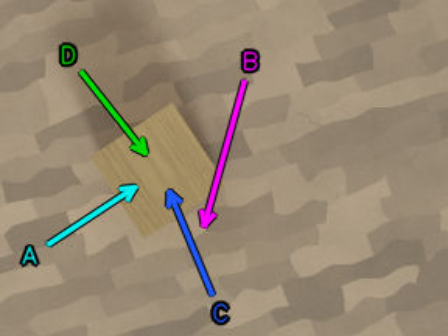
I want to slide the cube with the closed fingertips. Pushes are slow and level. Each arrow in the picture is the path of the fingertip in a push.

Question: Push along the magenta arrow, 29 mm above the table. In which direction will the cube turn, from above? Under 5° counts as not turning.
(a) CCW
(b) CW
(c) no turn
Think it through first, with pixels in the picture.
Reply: The push goes from (244, 81) to (204, 225).
In the picture, it goes mostly down.
The center of mass is at (160, 169).
The push's line passes right of the center of mass.
Pushing down, right of the center of mass, turns it clockwise.
Answer: b
